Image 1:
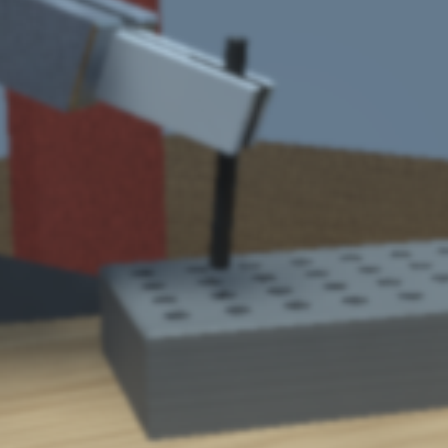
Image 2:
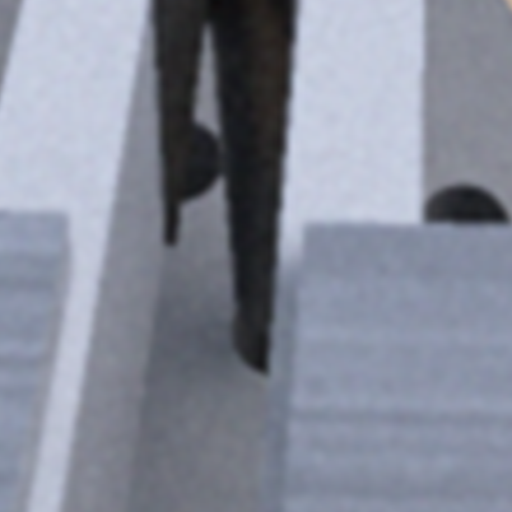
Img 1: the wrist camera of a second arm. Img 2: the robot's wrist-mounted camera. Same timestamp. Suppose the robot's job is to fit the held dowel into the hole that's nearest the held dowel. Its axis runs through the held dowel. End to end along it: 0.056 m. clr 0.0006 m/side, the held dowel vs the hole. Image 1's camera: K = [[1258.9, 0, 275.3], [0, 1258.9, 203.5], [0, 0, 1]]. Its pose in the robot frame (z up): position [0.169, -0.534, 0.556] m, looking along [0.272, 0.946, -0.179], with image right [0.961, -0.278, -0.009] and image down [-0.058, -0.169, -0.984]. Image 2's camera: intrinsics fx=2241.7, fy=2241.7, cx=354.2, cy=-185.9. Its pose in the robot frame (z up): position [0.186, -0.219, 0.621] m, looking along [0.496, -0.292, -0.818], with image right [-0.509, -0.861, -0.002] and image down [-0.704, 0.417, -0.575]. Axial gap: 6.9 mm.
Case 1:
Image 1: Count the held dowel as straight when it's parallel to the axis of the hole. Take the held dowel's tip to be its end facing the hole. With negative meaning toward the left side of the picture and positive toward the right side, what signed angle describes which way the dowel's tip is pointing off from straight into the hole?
-5°
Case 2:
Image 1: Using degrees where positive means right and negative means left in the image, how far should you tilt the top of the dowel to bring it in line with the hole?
-5°
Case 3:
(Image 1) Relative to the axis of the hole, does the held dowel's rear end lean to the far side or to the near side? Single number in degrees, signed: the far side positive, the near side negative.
-1
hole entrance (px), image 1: [223, 295]
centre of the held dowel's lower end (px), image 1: [218, 267]
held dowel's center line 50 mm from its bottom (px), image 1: [235, 62]
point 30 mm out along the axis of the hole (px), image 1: [220, 173]
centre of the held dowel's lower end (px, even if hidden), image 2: [275, 302]
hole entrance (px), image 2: [279, 330]
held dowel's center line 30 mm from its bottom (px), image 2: [258, 29]
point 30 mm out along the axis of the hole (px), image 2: [264, 120]
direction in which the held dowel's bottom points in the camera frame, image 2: [0.00, 0.65, 0.76]
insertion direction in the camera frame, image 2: [0.00, 0.58, 0.82]
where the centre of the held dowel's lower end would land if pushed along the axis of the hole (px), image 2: [279, 343]
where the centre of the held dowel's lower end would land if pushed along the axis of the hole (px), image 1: [219, 295]
